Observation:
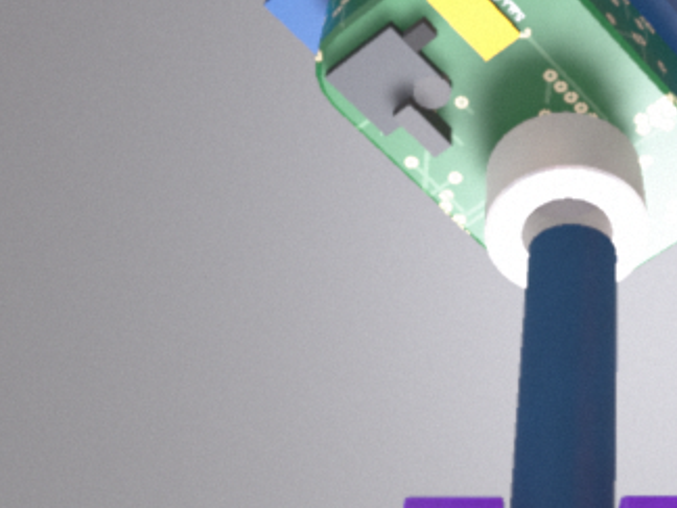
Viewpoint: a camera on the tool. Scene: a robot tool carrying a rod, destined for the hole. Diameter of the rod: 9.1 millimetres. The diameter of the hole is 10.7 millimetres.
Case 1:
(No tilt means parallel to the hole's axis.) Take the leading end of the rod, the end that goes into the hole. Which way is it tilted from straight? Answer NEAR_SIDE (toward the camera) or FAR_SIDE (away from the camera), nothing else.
NEAR_SIDE
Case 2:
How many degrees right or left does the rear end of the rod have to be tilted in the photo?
4° right.
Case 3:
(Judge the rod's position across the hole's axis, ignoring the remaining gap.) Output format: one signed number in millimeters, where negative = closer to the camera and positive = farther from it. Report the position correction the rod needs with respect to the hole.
10.0
